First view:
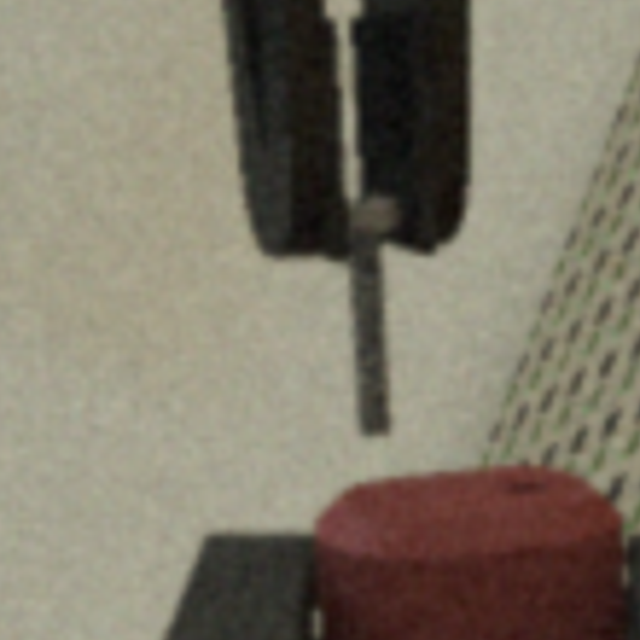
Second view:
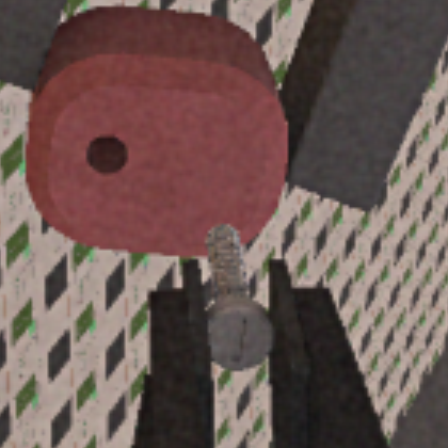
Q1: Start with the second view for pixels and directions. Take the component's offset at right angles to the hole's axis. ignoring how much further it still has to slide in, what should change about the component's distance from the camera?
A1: make it closer
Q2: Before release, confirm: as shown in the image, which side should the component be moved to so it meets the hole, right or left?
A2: Left
